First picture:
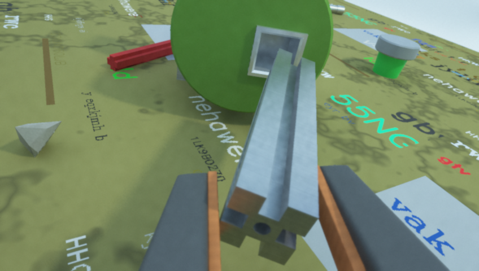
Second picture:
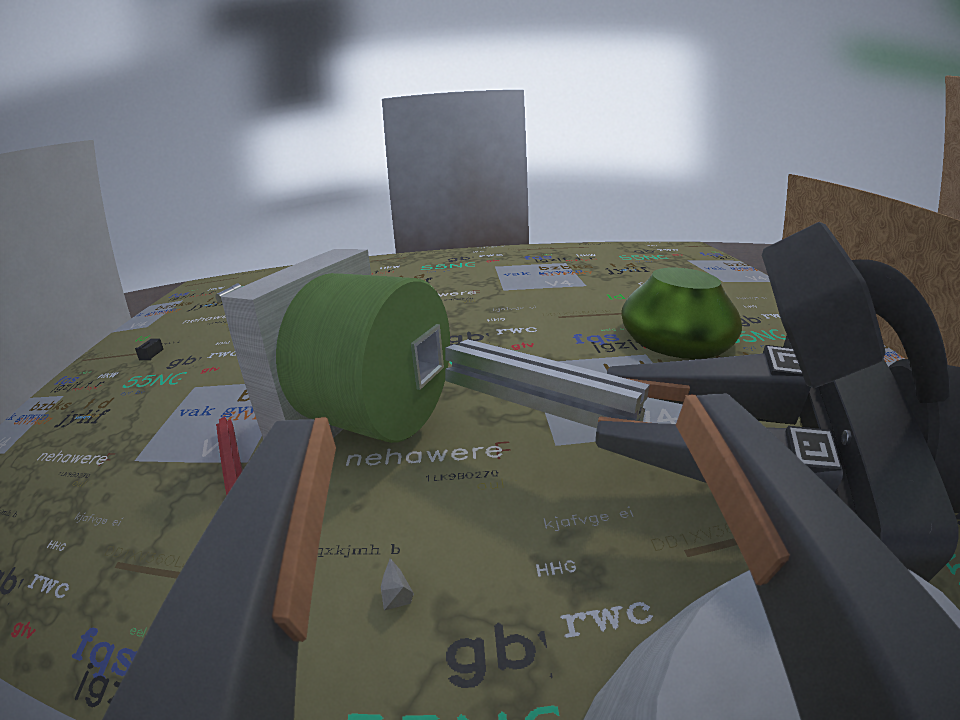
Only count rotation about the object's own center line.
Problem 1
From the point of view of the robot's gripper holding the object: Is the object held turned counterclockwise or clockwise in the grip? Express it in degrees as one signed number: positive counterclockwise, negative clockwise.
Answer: -19

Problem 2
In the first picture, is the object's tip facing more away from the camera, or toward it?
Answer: Away
